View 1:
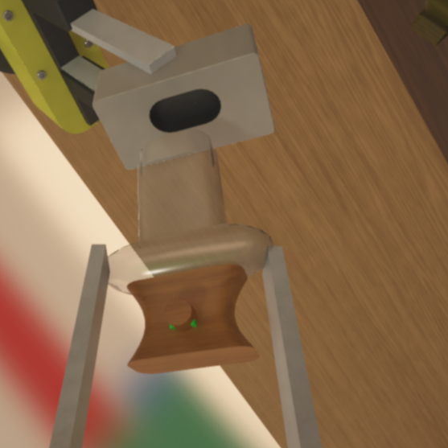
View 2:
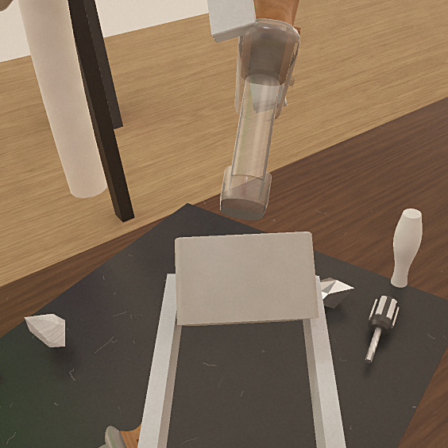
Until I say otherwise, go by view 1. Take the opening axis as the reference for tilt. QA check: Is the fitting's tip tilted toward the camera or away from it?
The tip is tilted 11° toward the camera.
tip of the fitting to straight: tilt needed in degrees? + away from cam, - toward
+11°
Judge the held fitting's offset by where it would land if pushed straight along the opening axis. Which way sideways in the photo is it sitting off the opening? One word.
left
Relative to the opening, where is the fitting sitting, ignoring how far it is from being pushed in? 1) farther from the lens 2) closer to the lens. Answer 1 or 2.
1
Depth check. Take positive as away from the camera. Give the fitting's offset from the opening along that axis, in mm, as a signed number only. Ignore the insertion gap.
+5.4
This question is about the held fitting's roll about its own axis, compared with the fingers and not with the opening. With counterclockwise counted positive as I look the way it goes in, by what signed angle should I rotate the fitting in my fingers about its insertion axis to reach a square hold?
-17°
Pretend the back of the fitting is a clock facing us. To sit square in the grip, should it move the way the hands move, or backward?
It should move the way the hands move, 17°.
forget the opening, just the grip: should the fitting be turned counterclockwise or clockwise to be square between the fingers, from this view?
clockwise
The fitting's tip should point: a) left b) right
b
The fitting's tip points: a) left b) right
a
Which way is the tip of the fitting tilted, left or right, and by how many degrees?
Left, 3 degrees
